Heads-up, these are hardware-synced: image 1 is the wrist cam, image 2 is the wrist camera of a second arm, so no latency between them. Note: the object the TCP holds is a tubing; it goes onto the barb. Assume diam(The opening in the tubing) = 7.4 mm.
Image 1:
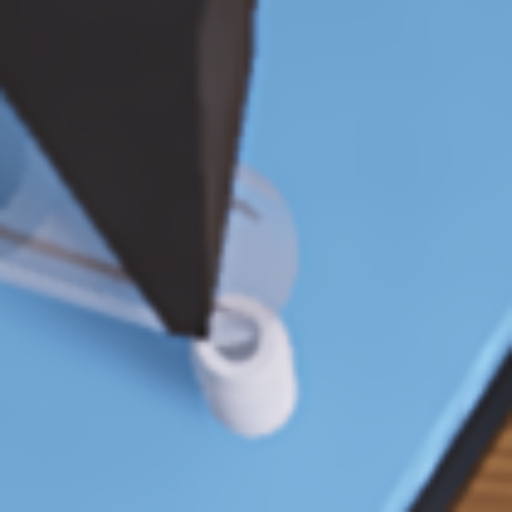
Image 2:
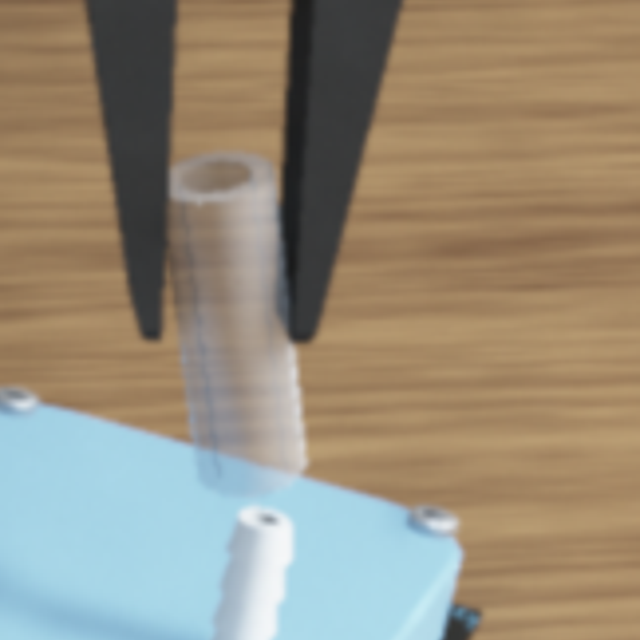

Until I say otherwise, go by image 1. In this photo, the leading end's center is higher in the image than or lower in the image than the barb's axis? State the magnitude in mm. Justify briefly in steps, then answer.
Leading end at [217, 253], barb at [236, 336]
Gap along the axis ≈ 3.7 mm
Pushed straight on, it lands at [221, 267]
Its miss has a component of 69.2 px up in the image
Scale that way ≈ 15.38 px/mm
Offset = 69.2 / 15.38 = 4.5 mm
So: Higher, 4.5 mm
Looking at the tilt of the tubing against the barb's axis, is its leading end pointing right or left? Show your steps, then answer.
Leading end at [217, 253]
30 mm back along its center line: [5, 163]
If it were straight, that would be at [180, 105]
The difference has a component of 181.8 px left
At about 18.83 px/mm, that's 181.8 / 18.83 = 9.7 mm
Its tail end leans asin(9.7 / 30) = 19° that way, so its leading end points right
So: Right
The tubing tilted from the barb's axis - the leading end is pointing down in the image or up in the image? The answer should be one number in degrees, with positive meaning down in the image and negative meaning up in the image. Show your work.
Leading end at [217, 253]
30 mm back along its center line: [5, 163]
If it were straight, that would be at [180, 105]
The difference has a component of 54.8 px down in the image
At about 19.96 px/mm, that's 54.8 / 19.96 = 2.7 mm
Its tail end leans asin(2.7 / 30) = 5° that way, so its leading end points up in the image
So: -5
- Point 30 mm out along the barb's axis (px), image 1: [204, 214]
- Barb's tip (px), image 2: [264, 518]
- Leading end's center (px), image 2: [251, 470]
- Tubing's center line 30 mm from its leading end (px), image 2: [221, 218]
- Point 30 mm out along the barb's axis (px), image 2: [319, 251]
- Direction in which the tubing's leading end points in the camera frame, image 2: [0.14, 0.84, 0.53]
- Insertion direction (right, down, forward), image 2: [-0.16, 0.91, 0.39]
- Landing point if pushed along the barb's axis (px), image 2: [245, 501]
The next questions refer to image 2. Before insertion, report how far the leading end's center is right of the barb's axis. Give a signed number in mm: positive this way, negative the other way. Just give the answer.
-2.4
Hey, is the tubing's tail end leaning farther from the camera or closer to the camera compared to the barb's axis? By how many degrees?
Closer, 12°
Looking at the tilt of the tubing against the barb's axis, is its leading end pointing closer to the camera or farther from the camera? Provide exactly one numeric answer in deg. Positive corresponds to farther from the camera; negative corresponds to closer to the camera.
12
